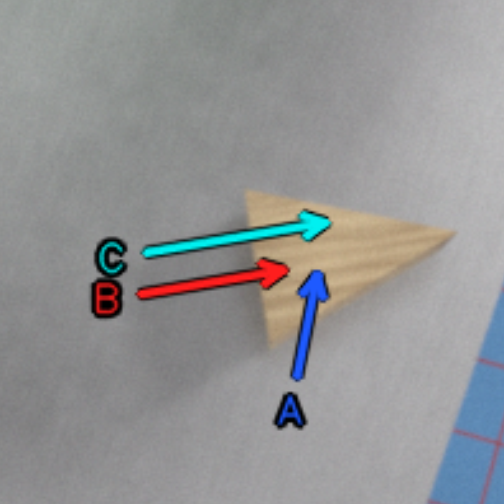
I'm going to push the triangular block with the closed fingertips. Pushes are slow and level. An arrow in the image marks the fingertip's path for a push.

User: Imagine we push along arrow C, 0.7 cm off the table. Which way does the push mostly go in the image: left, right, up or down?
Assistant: right

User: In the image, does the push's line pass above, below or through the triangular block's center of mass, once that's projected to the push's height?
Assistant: Above it

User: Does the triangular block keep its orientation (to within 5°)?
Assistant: No
